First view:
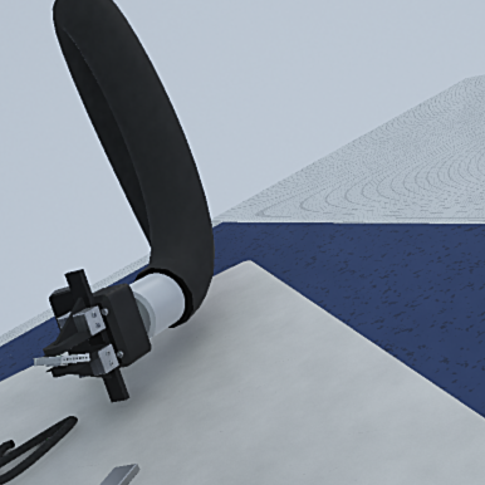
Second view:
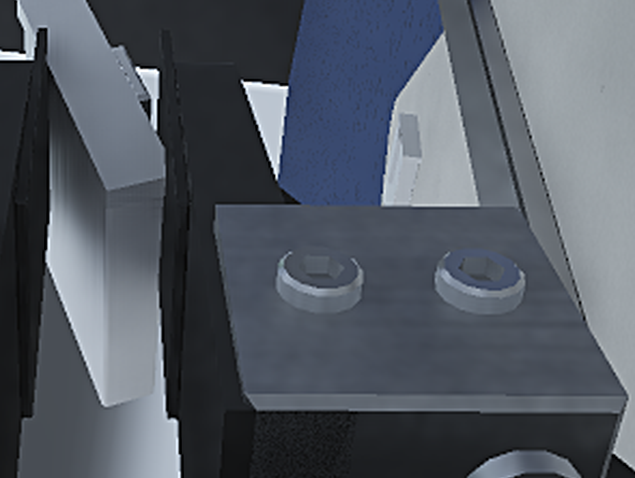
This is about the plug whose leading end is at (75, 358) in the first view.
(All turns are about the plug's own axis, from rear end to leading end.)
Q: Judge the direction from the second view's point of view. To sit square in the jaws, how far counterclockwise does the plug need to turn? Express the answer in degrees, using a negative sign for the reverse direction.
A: -19
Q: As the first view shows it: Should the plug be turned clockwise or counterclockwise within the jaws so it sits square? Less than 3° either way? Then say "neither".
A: Counterclockwise
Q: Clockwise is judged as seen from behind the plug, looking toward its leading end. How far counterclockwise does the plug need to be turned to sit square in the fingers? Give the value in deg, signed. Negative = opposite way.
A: -19
